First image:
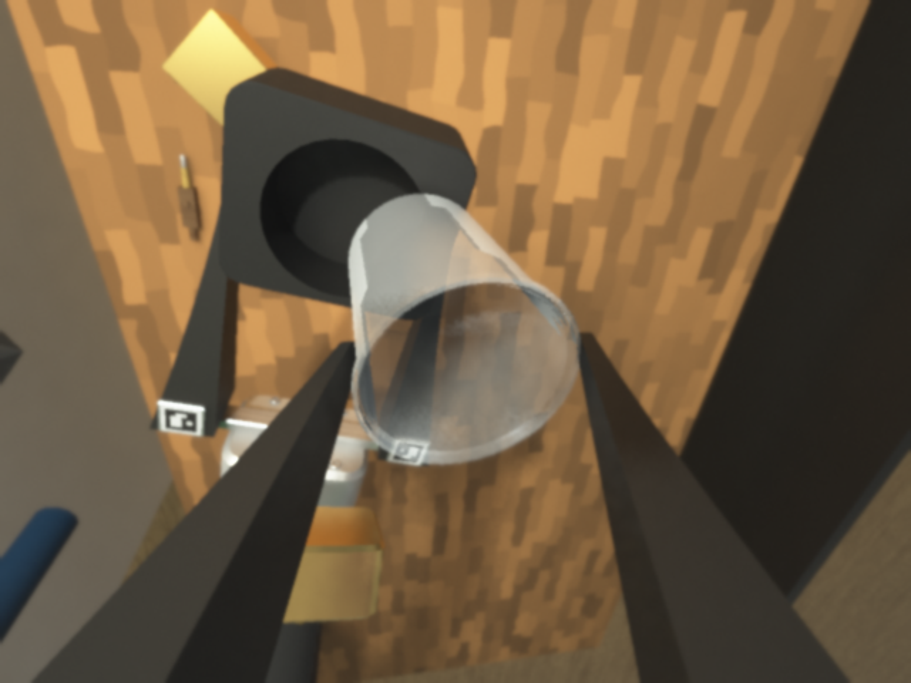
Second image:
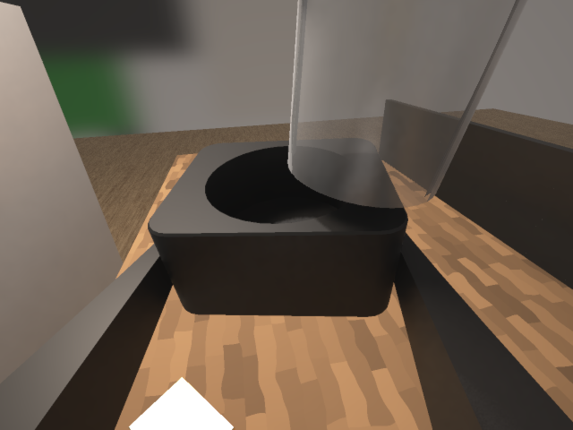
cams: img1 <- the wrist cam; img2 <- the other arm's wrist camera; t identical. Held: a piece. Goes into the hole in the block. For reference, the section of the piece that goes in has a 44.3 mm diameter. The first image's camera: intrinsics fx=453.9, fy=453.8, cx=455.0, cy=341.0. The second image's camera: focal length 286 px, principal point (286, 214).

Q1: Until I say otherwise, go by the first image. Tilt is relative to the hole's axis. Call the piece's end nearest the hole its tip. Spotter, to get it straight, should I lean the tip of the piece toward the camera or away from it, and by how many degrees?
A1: Toward the camera, 2°
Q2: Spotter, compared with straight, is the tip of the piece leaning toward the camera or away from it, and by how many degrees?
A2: Away from the camera, 2°
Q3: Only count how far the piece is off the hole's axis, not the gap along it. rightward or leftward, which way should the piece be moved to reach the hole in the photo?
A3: leftward
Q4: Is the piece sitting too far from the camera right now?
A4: Yes
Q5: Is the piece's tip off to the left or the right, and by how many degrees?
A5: The left, 9°
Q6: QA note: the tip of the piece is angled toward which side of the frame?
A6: Left
